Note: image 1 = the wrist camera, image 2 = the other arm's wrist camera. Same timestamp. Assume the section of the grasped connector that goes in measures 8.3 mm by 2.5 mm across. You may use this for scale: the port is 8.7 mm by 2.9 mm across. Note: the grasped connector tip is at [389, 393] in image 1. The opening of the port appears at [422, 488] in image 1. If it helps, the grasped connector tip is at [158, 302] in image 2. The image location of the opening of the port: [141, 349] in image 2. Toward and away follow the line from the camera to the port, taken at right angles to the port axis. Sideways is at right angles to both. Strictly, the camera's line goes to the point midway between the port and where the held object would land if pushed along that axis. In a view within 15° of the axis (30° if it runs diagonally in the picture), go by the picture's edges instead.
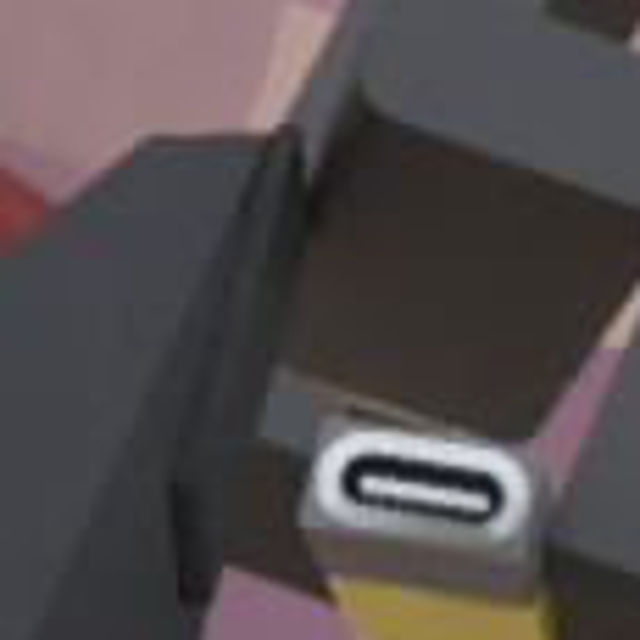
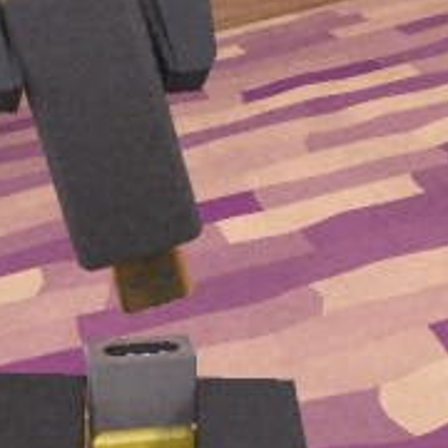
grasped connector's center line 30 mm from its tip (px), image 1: [504, 161]
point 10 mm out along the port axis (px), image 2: [142, 264]
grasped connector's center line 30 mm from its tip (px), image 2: [82, 48]
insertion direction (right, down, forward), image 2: [-0.02, 0.99, 0.15]
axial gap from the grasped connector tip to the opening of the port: 7 mm
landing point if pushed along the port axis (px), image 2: [157, 357]
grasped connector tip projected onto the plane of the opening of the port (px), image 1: [406, 439]

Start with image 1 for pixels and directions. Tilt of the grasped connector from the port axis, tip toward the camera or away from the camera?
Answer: away

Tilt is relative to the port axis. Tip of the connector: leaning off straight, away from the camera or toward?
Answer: Away

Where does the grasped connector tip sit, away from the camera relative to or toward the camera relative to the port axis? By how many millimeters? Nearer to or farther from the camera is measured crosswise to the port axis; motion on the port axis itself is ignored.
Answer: away, 3 mm

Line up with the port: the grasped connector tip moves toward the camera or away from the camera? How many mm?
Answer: toward, 3 mm

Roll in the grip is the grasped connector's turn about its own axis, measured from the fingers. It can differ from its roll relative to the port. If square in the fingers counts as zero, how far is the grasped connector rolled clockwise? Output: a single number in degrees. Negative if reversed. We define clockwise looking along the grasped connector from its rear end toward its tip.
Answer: 17

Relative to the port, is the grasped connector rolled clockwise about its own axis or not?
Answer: yes

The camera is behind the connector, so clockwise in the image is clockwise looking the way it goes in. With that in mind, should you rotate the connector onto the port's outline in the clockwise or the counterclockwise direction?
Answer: Rotate it in the counterclockwise direction.

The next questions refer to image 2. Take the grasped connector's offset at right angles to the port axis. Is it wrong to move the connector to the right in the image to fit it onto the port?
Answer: Yes

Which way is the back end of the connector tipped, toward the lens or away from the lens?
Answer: Toward the lens

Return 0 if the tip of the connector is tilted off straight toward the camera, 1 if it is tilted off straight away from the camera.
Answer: 1
